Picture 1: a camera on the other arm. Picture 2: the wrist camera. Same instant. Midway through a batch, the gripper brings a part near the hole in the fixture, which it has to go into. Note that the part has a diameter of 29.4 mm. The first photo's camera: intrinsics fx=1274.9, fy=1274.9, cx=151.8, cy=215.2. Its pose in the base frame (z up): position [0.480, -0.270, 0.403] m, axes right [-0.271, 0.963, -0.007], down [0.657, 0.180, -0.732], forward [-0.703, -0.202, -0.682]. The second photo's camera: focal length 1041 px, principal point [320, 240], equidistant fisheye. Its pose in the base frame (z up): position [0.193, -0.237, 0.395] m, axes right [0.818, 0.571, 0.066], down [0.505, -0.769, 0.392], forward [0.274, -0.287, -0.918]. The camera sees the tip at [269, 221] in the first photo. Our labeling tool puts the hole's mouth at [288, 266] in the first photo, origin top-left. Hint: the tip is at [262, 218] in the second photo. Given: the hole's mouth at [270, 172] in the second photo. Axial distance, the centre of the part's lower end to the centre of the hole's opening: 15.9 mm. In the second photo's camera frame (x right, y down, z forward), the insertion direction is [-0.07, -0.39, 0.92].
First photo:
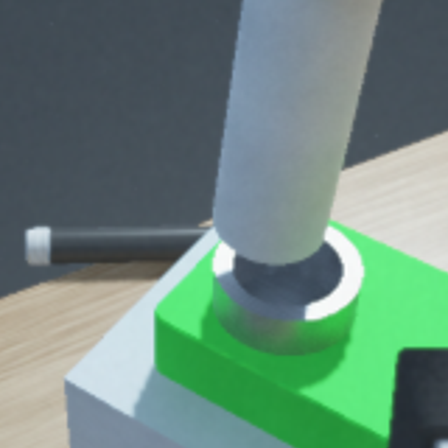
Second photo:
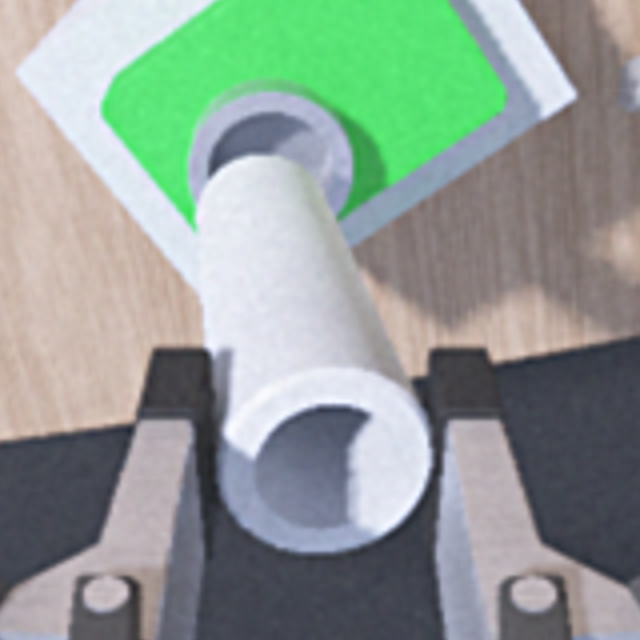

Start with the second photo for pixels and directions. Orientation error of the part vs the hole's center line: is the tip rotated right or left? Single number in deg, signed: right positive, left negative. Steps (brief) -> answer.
Tip at [262, 218]
50 mm back along its center line: [285, 308]
If it were straight, that would be at [266, 322]
The difference has a component of 19.8 px right
At about 5.58 px/mm, that's 19.8 / 5.58 = 3.5 mm
Its back end leans asin(3.5 / 50) = 4° that way, so its tip points left
Answer: -4

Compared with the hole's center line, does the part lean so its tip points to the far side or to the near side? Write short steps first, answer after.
If it were straight, the part would be seen about 22° from end-on
It's seen about 19° from end-on
Its back end leans 22 - 19 = 3° to the near side, so its tip points to the far side
Answer: Far side

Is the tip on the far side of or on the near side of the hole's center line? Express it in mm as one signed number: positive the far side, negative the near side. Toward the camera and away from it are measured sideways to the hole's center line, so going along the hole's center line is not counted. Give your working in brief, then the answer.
The second photo: tip at [262, 218], hole at [270, 172]
The first photo: tip at [269, 221], hole at [288, 266]
Let g be the gap along the axis, d the offset away from the second photo's camera, and s the offset to the right in the second photo
s ≈ -2.3 mm
In the second photo it looks 10.2 mm out along the axis: 0.33 g + 0.94 d + 0.01 s = 10.2
In the first photo it looks 10.8 mm out along the axis: 0.71 g - 0.34 d - 0.62 s = 10.8
Solving: g = 15.8 mm, d = 5.3 mm
Answer: 5.3

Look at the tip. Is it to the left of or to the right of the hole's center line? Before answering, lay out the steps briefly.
Tip at [262, 218], hole at [270, 172]
Gap along the axis ≈ 15.9 mm
Pushed straight in, it lands at [261, 193]
Its miss has a component of 9.8 px left
Scale that way ≈ 4.22 px/mm
Offset = 9.8 / 4.22 = 2.3 mm
Answer: Left
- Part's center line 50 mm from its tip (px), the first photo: [298, 69]
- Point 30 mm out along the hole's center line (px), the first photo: [295, 180]
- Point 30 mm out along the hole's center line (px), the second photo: [273, 219]
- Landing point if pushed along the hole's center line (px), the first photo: [266, 265]
